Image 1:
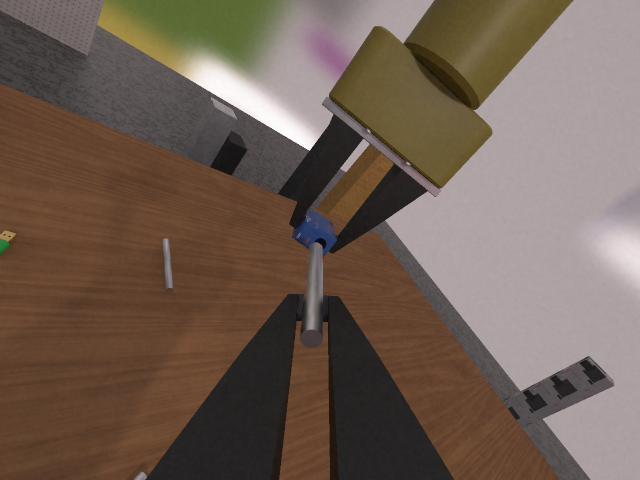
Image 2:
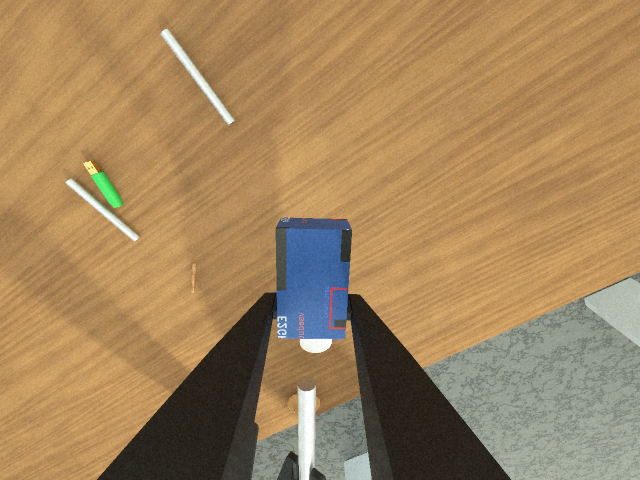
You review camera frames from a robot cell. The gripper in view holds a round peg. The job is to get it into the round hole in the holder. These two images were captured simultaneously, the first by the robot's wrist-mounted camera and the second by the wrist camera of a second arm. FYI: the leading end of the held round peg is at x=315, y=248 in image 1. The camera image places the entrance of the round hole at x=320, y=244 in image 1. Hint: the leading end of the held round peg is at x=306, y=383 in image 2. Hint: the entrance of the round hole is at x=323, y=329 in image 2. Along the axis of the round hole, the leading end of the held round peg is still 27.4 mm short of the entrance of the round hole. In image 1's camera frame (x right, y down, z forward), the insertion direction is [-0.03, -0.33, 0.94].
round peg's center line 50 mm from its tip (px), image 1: x=313, y=292
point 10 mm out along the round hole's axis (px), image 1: x=320, y=248
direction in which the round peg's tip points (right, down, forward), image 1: [0.01, -0.39, 0.92]
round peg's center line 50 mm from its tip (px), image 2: x=306, y=453
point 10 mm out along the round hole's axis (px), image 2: x=322, y=347
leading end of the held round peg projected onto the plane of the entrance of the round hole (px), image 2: x=307, y=333
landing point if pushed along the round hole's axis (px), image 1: x=315, y=235
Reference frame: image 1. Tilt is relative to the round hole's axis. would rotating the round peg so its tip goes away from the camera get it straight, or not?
yes
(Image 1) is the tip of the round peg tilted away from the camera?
no
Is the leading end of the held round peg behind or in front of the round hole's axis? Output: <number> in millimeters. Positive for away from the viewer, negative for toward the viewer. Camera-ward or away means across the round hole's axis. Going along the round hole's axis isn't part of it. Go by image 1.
-7
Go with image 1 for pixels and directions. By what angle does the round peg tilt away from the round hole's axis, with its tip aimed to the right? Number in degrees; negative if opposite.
2
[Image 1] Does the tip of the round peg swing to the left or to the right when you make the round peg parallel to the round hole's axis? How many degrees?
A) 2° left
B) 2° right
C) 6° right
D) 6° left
A
